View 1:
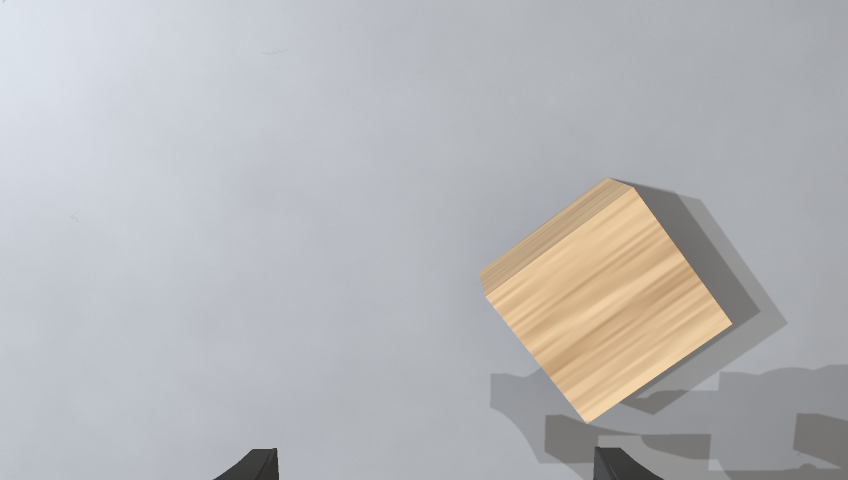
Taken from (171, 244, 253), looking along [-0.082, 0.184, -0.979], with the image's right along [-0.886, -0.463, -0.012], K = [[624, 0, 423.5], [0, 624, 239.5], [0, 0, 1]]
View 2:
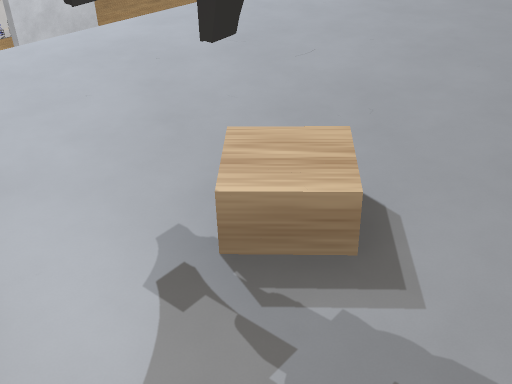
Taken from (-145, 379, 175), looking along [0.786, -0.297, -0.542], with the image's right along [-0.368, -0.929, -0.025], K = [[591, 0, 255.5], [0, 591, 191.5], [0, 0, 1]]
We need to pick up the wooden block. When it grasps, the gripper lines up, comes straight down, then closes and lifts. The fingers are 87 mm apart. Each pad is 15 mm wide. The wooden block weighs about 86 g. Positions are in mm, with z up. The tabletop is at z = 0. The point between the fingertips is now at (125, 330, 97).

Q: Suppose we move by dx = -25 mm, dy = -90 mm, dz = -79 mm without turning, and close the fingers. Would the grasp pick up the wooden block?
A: No

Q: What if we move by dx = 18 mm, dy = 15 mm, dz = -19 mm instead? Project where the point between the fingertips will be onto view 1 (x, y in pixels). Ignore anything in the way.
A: (362, 451)

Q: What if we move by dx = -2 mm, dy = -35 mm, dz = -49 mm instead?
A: (486, 313)
